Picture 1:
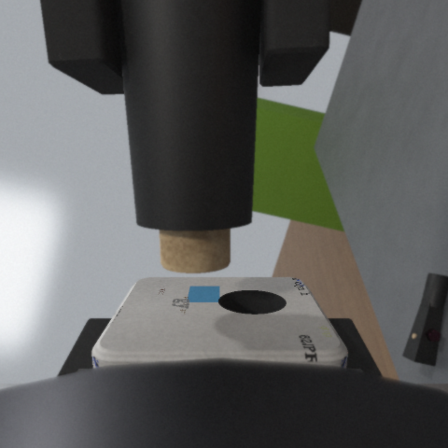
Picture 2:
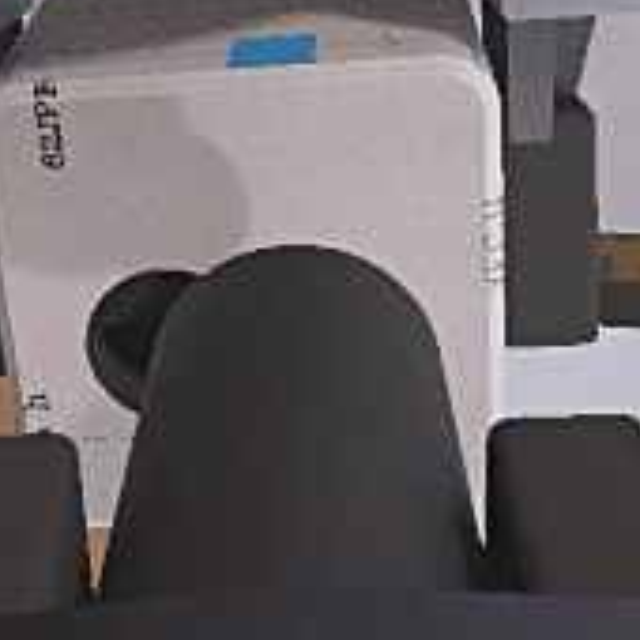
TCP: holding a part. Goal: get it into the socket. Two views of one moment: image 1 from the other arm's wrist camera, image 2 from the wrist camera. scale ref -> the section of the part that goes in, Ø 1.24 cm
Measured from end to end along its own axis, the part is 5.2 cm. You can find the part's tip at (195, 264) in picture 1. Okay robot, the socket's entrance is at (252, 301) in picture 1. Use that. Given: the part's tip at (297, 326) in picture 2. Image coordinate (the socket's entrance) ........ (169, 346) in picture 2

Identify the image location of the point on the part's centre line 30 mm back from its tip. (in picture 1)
(191, 79)

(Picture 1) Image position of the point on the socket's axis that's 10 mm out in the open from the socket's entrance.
(253, 252)

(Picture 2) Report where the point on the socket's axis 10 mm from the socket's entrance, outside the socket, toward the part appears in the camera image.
(158, 406)

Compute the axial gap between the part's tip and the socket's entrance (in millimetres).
9.1 mm

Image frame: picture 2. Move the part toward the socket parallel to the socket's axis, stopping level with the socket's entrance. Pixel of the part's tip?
(299, 275)

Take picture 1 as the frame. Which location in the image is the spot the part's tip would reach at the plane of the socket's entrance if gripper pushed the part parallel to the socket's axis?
(196, 311)

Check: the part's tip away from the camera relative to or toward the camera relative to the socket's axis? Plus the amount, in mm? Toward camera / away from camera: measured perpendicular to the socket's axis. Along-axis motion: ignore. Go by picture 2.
Toward, 7.4 mm

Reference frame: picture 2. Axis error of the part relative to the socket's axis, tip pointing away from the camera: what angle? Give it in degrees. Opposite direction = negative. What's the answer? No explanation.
-1

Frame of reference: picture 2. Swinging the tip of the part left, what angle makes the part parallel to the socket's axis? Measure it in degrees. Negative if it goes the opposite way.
-1

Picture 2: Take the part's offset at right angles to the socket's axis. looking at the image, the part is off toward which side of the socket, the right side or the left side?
the right side

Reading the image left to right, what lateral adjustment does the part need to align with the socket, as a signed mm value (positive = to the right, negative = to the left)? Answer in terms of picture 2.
-9.4 mm

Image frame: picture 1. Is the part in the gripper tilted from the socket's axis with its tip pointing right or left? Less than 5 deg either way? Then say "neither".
neither

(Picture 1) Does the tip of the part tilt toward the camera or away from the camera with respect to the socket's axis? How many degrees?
Toward, 1 deg
